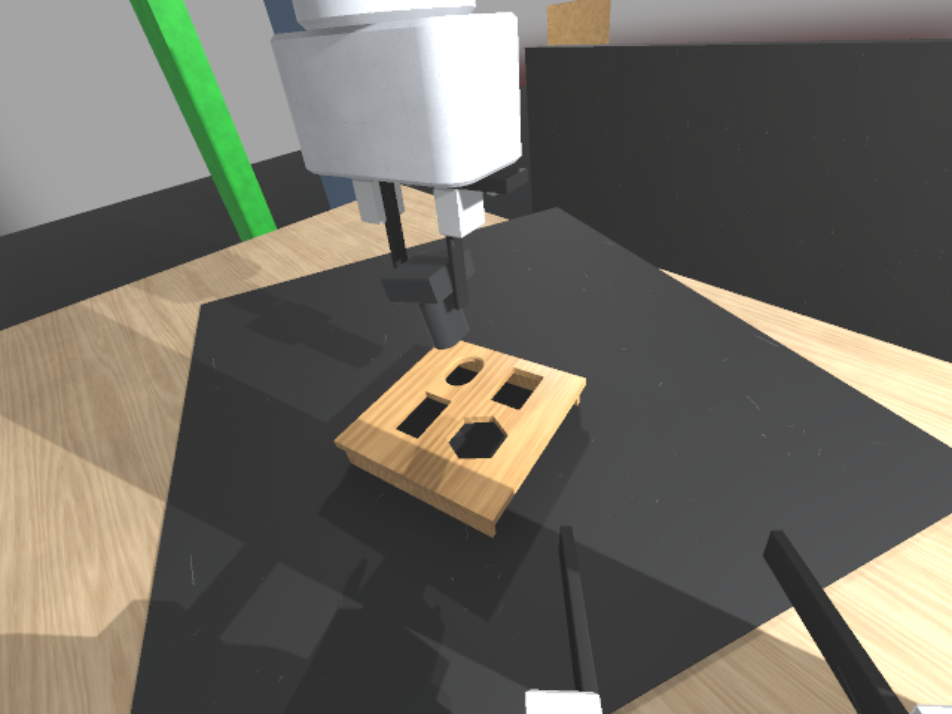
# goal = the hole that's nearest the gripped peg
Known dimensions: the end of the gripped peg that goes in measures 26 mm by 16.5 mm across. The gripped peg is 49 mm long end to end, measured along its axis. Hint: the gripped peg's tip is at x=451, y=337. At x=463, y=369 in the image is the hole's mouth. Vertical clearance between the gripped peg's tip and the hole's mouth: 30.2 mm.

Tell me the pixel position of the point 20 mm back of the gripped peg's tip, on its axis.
x=441, y=308

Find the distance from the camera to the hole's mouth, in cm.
30.3 cm

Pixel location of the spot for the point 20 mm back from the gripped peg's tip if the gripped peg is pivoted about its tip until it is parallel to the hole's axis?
x=446, y=309

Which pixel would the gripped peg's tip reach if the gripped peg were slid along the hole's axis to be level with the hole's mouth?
x=458, y=375

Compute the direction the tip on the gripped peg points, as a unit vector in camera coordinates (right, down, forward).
[0.27, 0.81, 0.52]

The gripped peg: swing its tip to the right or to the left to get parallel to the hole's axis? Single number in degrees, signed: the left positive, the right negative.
8

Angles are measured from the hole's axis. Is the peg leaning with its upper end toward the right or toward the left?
Its upper end is leaning toward the left.

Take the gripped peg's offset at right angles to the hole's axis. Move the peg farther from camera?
Yes

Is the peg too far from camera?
No

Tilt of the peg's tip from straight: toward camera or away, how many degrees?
Toward, 8°

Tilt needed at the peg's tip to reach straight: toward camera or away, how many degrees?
Away, 8°

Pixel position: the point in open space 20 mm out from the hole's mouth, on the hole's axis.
x=458, y=345
